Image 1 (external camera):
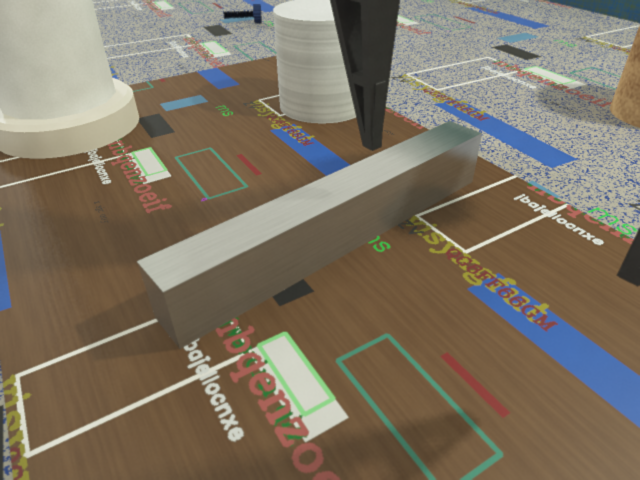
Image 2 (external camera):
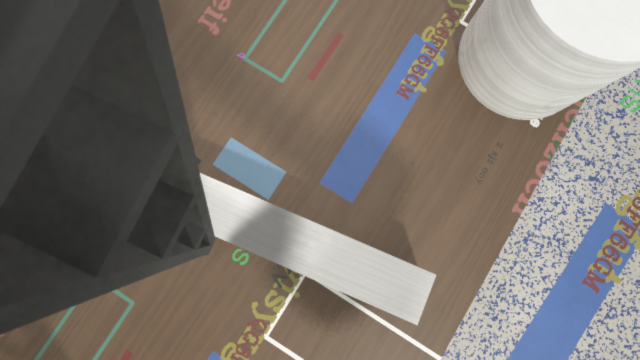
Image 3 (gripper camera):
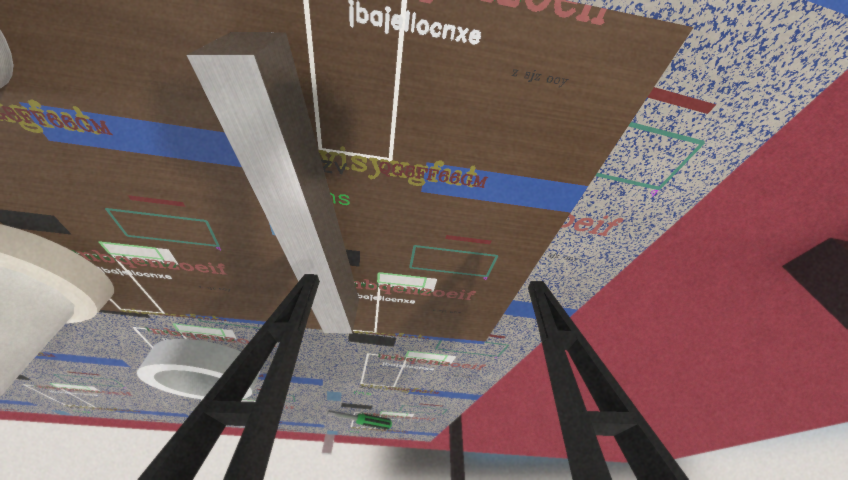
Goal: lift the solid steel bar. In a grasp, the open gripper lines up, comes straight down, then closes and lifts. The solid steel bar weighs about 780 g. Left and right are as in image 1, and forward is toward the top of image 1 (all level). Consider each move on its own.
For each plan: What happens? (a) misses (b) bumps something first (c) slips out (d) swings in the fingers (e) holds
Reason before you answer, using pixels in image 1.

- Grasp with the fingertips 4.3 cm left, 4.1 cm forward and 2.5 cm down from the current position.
Open fingertips: (277, 158) and (422, 250)
Their height above the table: 2.4 cm
Way in: clear.
The fingers overlap it by 0.4 cm from their tips.
Width at the pads: 1.9 cm
Once gripped, the pads press on it head-on.
Weight: about 780 g
Center of mass: (340, 213), 0.2 cm horizontally from the middle of where it's gripped
The pads can hold that.
Answer: e

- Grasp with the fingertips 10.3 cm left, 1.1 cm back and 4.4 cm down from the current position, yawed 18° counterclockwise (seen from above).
Open fingertips: (100, 275) and (283, 377)
Their height above the table: 0.5 cm
Way in: clear.
The fingers overlap it by 2.3 cm from their tips.
Width at the pads: 2.1 cm
Once gripped, the pads press on it about 10° from head-on.
Weight: about 780 g
Center of mass: (340, 213), 8.2 cm horizontally from the middle of where it's gripped
That's more twist than the pads can resist.
Answer: d

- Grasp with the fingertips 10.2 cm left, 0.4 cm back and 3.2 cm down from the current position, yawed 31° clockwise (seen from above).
Open fingertips: (190, 213) and (170, 394)
Their height above the table: 1.7 cm
Way in: clear.
The fingers overlap it by 1.2 cm from their tips.
Width at the pads: 2.7 cm
Once gripped, the pads press on it about 25° from head-on.
Weight: about 780 g
Center of mass: (340, 213), 7.7 cm horizontally from the middle of where it's gripped
That's more twist than the pads can resist.
Answer: d
